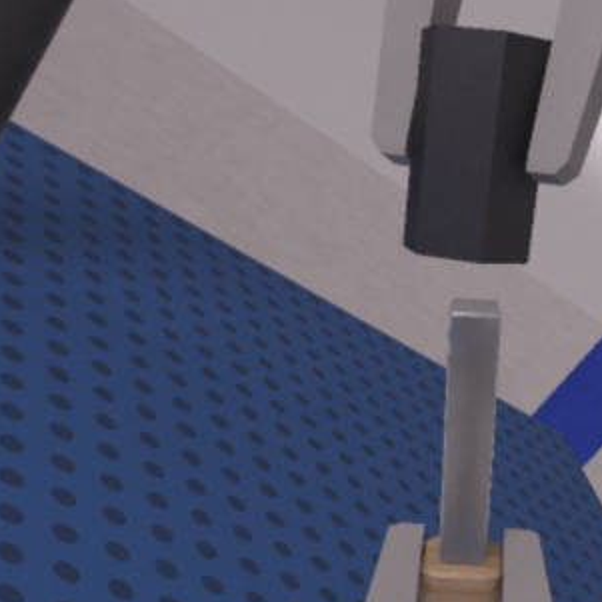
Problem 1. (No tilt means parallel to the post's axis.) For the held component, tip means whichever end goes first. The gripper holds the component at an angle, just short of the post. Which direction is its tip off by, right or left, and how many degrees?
Left, 3 degrees
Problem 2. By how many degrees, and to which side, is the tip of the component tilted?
3° to the left
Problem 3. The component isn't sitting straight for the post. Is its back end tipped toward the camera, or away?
Away
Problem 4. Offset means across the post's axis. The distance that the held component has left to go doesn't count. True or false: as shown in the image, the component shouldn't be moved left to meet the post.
True
